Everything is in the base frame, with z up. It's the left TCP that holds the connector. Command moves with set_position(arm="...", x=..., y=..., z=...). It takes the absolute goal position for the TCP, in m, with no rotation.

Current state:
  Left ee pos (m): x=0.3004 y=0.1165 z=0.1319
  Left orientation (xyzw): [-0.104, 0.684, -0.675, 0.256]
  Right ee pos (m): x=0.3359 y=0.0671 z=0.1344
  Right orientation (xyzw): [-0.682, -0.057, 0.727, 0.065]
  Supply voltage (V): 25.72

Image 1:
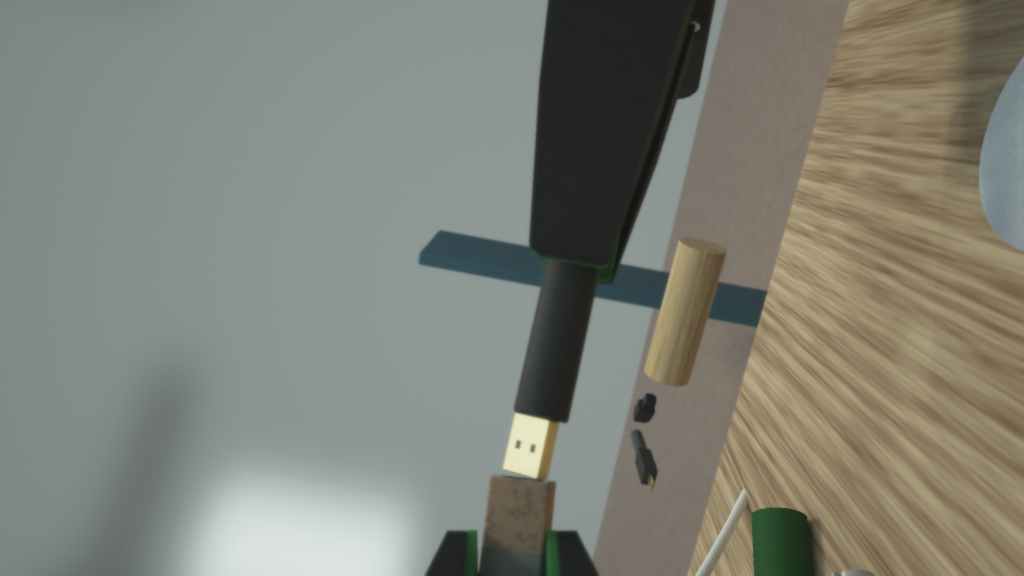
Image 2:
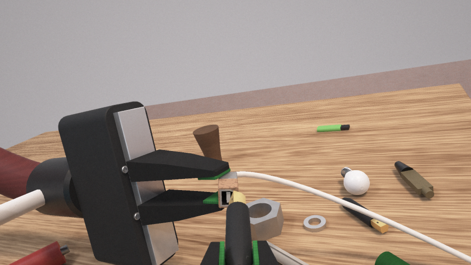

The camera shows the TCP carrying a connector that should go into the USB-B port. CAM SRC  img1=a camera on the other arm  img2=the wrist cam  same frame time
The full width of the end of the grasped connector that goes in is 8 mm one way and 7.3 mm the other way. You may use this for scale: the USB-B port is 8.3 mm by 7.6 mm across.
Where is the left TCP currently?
x=0.3004 y=0.1165 z=0.1319
